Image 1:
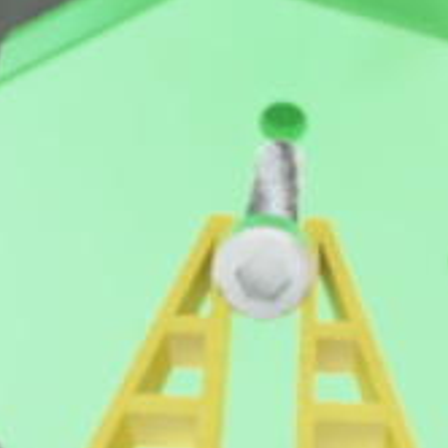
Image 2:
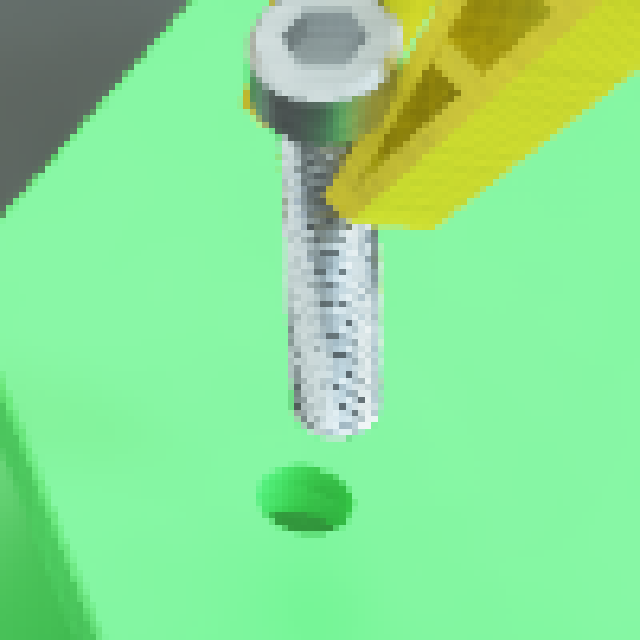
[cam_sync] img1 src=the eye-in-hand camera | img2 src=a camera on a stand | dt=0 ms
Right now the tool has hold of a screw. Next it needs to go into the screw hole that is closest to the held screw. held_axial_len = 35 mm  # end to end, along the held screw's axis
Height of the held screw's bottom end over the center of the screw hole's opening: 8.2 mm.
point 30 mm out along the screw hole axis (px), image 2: (375, 160)
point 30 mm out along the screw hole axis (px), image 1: (270, 255)
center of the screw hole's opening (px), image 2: (305, 499)
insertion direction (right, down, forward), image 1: [0.03, -0.40, 0.92]
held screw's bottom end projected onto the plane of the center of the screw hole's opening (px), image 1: (283, 129)
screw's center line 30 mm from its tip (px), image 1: (266, 257)
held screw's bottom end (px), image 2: (336, 406)
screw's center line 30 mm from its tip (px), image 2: (326, 90)
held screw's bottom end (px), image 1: (280, 161)
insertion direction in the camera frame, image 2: [-0.03, 0.66, 0.75]
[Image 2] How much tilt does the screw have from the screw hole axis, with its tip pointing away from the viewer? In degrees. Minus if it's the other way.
8
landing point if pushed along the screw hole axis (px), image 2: (318, 494)
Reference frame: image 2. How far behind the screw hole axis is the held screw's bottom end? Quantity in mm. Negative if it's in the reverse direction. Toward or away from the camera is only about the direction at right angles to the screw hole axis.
0.7
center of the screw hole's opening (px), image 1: (283, 123)
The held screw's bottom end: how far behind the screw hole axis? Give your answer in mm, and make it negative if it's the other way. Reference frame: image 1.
1.0
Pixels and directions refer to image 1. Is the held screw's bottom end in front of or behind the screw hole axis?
behind
